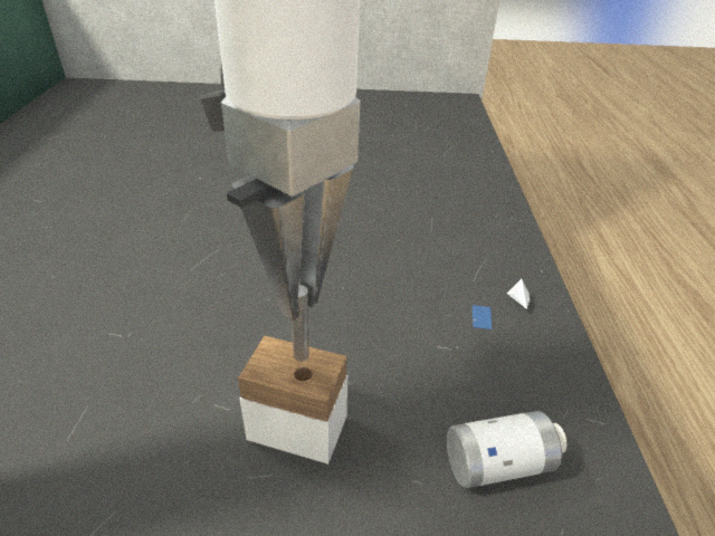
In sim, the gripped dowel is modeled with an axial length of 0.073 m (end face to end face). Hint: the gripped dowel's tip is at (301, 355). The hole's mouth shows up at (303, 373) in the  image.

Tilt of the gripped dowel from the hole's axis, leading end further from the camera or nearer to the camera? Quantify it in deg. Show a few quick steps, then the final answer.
If it were straight, the gripped dowel would be seen about 43° from end-on
It's seen about 42° from end-on
Its top leans 43 - 42 = 1° nearer to the camera, so its leading end points further from the camera
=> Further, 1°
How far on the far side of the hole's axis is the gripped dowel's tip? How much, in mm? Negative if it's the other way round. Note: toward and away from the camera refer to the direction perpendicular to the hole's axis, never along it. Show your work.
Leading end at (301, 355), hole at (303, 373)
Gap along the axis ≈ 16.1 mm
Pushed straight in, it lands at (301, 368)
Its miss has a component of 5.5 px further from the camera
Scale that way ≈ 0.89 px/mm
Offset = 5.5 / 0.89 = 6.2 mm
=> +6.2
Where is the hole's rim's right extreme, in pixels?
(312, 372)
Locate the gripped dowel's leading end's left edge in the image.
(293, 355)
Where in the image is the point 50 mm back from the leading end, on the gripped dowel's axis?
(299, 312)
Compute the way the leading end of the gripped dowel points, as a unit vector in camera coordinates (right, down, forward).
[-0.04, 0.78, 0.62]
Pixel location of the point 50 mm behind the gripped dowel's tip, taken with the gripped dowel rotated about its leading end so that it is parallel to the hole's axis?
(299, 312)
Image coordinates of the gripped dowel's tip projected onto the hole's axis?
(302, 360)
